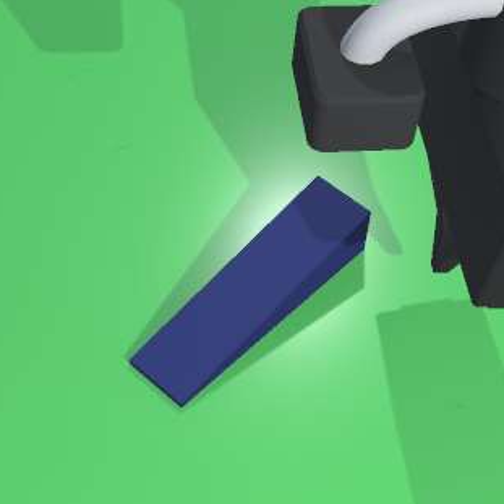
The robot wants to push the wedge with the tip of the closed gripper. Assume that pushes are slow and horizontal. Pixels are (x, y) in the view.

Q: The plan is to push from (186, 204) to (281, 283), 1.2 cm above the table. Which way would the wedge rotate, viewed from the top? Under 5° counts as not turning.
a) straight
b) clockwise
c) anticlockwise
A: c
